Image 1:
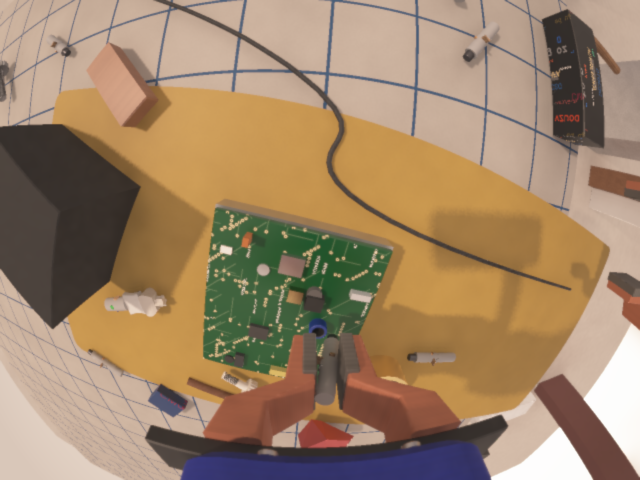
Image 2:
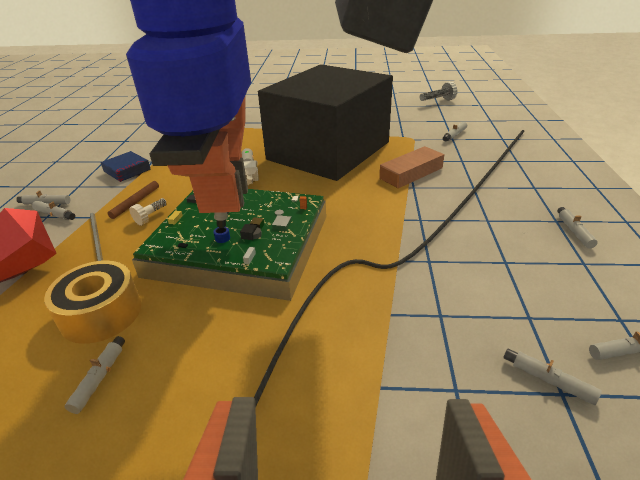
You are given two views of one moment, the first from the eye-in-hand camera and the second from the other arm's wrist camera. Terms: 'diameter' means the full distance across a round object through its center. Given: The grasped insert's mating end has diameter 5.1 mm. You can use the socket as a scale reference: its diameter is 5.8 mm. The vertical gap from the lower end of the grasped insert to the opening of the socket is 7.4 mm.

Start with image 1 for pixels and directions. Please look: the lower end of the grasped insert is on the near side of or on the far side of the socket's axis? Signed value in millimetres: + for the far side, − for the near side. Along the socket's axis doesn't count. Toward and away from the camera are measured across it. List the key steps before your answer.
Image 1: tip at (332, 337), socket at (318, 332)
Image 2: tip at (221, 225), socket at (221, 230)
Let g be the gap along the axis, d the offset away from image 1's camera, and s the offset to the right in image 1
s ≈ 6.4 mm
In image 1 it looks 2.9 mm out along the axis: 0.63 g + 0.78 d - 0.03 s = 2.9
In image 2 it looks 0.7 mm across the axis (right is positive): -0.98 d - 0.18 s = 0.7
Solving: g = 7.2 mm, d = -1.9 mm
Answer: -1.9

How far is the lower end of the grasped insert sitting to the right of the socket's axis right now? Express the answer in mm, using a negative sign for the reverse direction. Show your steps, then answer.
Tip at (332, 337), socket at (318, 332)
Gap along the axis ≈ 7.4 mm
Pushed straight in, it lands at (331, 328)
Its miss has a component of 13.3 px right
Scale that way ≈ 2.06 px/mm
Offset = 13.3 / 2.06 = 6.5 mm
Answer: 6.5

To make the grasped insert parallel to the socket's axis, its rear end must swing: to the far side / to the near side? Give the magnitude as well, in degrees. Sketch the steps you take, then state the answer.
Tip at (332, 337)
30 mm back along its center line: (326, 382)
If it were straight, that would be at (338, 387)
The difference has a component of 5.0 px to the near side
At about 1.64 px/mm, that's 5.0 / 1.64 = 3.0 mm
Its rear end leans asin(3.0 / 30) = 6° that way, so its tip points to the far side
Answer: far side, 6 degrees

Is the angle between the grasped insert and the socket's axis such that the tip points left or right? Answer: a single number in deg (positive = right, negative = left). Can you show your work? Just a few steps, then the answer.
Tip at (332, 337)
30 mm back along its center line: (326, 382)
If it were straight, that would be at (338, 387)
The difference has a component of 11.3 px left
At about 2.72 px/mm, that's 11.3 / 2.72 = 4.2 mm
Its rear end leans asin(4.2 / 30) = 8° that way, so its tip points right
Answer: 8
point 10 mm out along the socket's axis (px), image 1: (318, 345)
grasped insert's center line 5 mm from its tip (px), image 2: (220, 217)
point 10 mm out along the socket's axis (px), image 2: (218, 215)
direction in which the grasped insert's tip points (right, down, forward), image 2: [-0.05, 0.88, 0.46]
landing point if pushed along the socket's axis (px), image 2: (223, 236)
